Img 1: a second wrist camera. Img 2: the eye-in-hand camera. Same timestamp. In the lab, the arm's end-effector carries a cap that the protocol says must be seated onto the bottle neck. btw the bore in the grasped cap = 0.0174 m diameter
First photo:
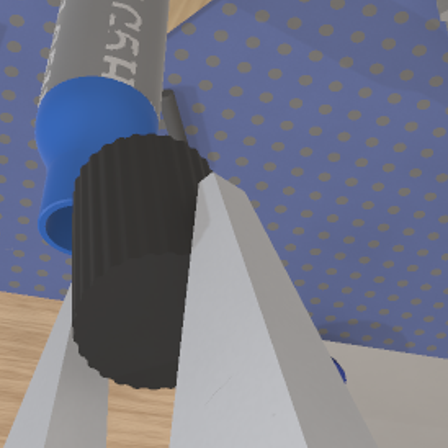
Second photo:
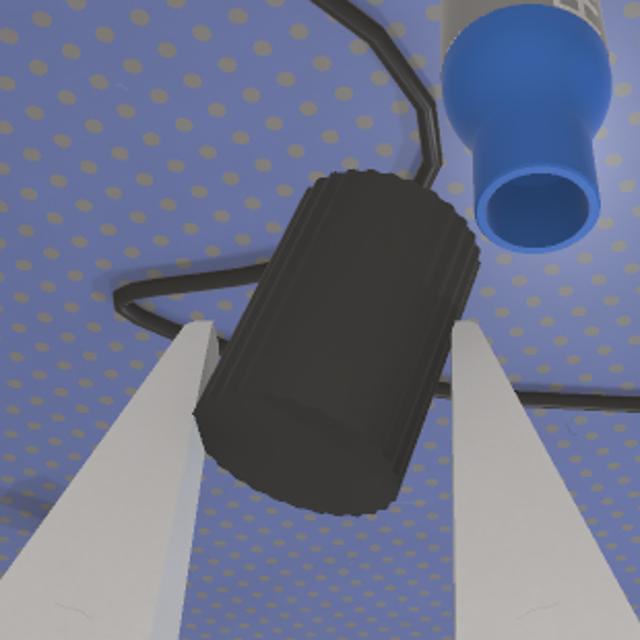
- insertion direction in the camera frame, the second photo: [0.00, -0.74, 0.68]
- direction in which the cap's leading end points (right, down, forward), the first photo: [-0.14, -0.53, 0.84]
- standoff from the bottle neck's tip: 5 mm
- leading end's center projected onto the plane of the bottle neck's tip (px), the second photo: (389, 211)
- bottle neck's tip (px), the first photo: (82, 230)
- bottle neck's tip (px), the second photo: (537, 211)
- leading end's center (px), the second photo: (388, 238)
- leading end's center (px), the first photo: (145, 197)
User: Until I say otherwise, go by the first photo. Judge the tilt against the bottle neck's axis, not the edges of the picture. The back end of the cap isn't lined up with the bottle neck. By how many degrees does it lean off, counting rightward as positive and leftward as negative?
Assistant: +6°
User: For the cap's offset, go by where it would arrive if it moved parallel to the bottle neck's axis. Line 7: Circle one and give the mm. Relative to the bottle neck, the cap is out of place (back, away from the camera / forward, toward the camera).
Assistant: Forward, toward the camera, 16 mm
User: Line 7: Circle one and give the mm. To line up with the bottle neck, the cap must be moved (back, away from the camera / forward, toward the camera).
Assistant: Back, away from the camera, 16 mm
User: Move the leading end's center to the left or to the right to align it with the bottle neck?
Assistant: left
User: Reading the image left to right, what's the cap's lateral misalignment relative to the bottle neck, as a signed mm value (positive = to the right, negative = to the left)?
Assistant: +10 mm
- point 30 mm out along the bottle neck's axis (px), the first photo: (60, 378)
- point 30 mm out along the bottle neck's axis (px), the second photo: (554, 405)
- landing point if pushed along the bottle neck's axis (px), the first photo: (147, 175)
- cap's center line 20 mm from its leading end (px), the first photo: (155, 270)
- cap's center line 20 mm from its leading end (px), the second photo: (333, 368)
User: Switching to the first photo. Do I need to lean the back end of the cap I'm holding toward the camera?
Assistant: No.
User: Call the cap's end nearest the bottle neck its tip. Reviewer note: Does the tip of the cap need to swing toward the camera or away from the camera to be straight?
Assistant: The tip needs to swing 16° toward the camera.
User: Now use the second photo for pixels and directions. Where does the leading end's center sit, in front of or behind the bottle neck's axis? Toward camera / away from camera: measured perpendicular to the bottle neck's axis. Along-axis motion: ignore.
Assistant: in front
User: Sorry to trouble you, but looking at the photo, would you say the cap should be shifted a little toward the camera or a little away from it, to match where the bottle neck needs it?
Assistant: away
